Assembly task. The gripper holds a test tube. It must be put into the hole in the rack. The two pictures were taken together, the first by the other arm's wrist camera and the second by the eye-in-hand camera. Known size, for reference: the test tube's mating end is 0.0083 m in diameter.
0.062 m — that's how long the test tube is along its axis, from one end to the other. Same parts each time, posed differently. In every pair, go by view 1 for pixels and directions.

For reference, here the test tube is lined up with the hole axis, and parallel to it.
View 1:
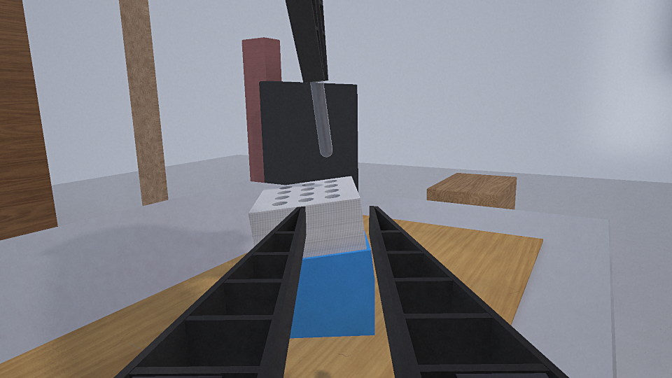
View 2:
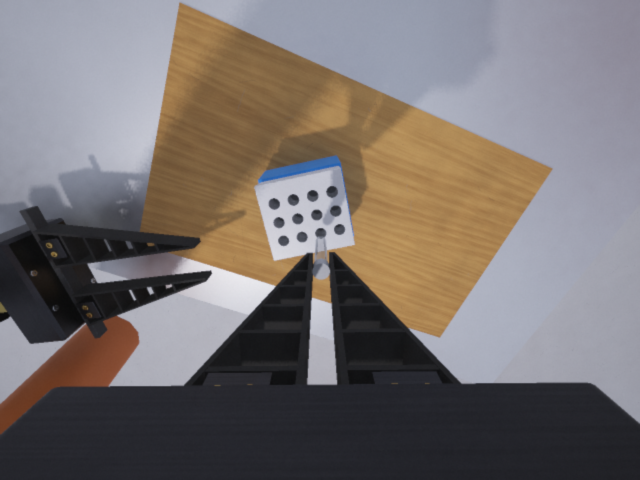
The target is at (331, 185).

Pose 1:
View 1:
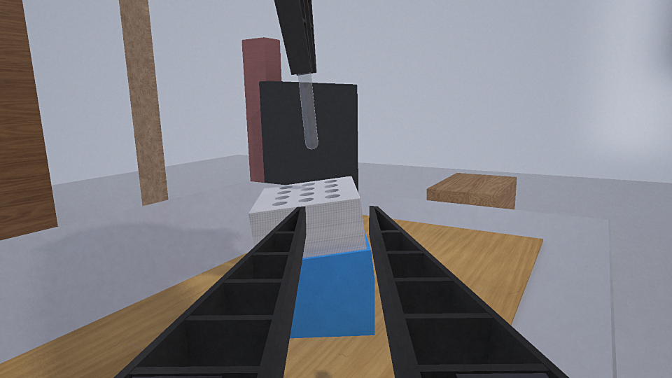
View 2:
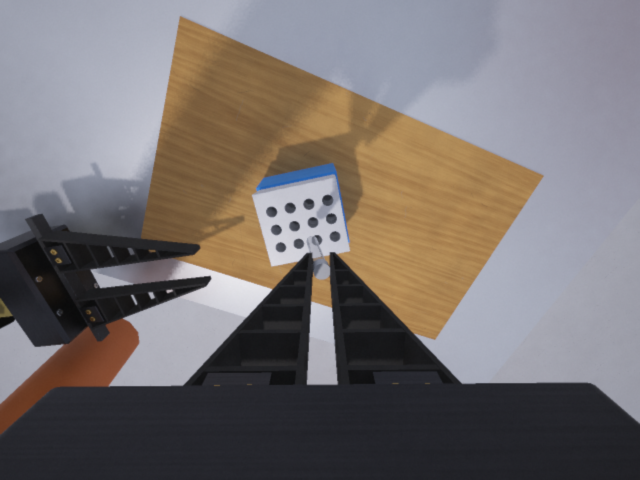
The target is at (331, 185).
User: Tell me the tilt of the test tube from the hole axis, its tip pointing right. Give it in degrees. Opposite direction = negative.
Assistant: -2
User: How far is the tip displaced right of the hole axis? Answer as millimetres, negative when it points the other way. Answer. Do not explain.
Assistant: -8.8
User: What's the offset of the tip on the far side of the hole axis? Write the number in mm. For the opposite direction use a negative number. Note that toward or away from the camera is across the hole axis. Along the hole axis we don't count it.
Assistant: -1.9
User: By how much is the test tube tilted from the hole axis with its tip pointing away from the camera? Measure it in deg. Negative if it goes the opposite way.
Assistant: -7
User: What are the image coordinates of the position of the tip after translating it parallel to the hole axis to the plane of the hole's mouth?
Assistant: (318, 188)

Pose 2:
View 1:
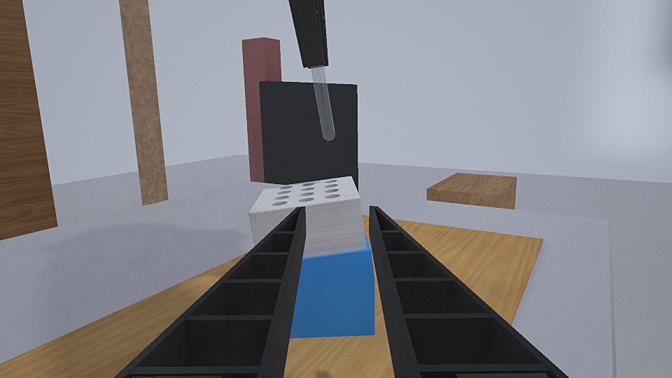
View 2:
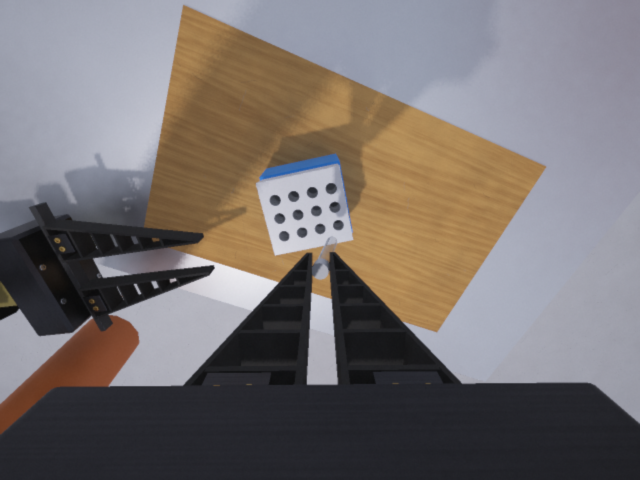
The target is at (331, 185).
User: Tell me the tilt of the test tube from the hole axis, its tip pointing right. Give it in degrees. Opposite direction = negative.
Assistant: +2
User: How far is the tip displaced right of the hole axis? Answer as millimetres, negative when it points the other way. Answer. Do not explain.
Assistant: +3.3
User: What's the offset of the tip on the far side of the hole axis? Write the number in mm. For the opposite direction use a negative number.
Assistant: +8.9
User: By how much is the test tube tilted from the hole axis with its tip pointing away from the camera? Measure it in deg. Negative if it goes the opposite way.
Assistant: +9
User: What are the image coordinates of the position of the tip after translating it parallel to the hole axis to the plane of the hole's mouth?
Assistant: (335, 182)

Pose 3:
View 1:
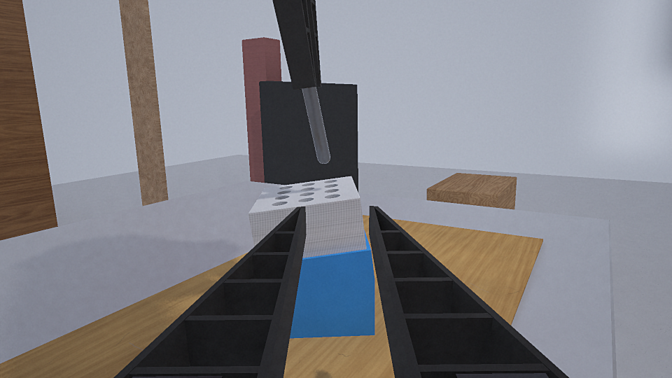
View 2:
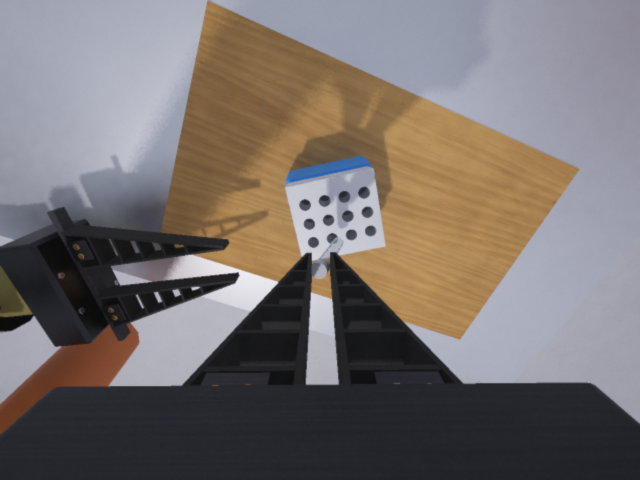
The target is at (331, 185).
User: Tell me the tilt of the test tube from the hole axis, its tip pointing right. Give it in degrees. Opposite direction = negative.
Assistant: +4
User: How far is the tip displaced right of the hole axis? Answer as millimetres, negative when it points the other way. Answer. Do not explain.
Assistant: -1.9
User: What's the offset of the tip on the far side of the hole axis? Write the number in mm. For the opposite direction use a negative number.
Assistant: -10.8
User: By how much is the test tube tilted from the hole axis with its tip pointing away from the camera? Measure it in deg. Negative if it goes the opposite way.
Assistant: +14
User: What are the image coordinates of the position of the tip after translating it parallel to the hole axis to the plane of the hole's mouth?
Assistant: (328, 189)
